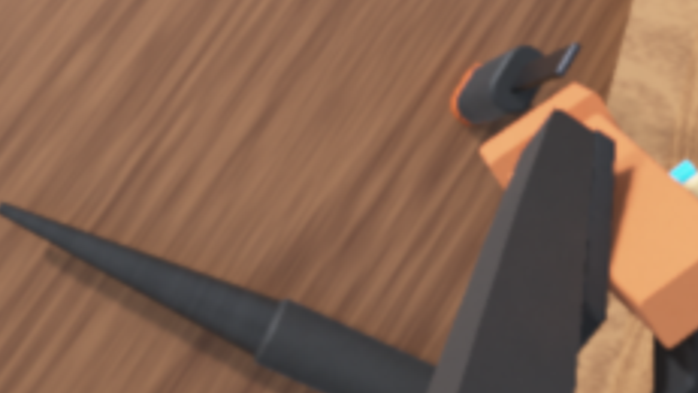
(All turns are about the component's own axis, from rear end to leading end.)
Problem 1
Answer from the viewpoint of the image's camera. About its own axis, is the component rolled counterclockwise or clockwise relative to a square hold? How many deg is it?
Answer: 23° clockwise
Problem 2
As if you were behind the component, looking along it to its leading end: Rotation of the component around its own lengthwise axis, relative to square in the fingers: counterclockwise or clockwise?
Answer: Clockwise
